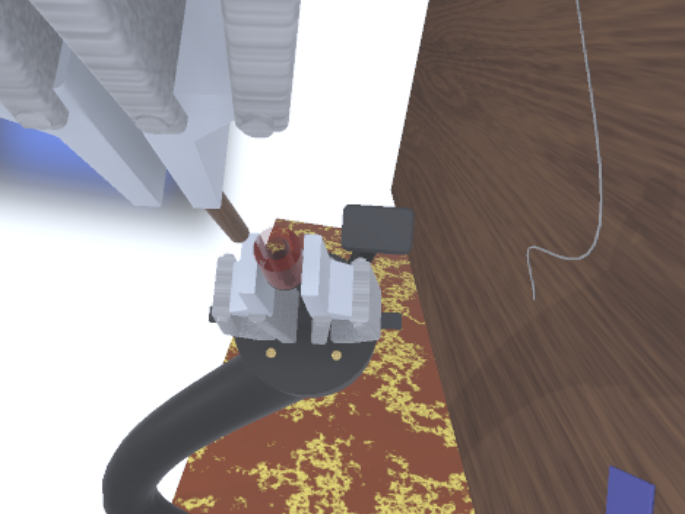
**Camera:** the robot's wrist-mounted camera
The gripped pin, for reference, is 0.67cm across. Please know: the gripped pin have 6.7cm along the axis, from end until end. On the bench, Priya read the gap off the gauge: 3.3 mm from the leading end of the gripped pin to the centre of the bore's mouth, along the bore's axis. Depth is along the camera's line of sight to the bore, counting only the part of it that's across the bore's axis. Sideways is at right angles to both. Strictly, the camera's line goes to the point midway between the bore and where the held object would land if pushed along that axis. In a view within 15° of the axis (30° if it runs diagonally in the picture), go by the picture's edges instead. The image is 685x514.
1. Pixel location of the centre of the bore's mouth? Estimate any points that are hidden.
(277, 248)
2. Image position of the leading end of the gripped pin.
(239, 233)
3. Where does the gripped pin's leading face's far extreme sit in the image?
(234, 224)
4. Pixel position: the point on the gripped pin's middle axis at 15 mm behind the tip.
(228, 219)
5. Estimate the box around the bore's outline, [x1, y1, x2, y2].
[265, 236, 289, 259]
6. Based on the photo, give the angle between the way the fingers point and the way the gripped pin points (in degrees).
4
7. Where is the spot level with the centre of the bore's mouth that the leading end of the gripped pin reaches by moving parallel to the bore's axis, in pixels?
(240, 236)
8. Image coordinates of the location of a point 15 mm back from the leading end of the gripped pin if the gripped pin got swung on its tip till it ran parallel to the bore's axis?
(230, 216)
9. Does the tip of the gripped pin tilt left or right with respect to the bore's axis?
right
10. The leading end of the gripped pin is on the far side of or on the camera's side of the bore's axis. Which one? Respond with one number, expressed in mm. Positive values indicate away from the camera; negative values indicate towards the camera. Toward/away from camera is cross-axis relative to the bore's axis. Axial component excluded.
8.8
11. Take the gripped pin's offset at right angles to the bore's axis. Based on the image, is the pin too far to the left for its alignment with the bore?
Yes
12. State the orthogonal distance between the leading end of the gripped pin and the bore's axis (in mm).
12.7
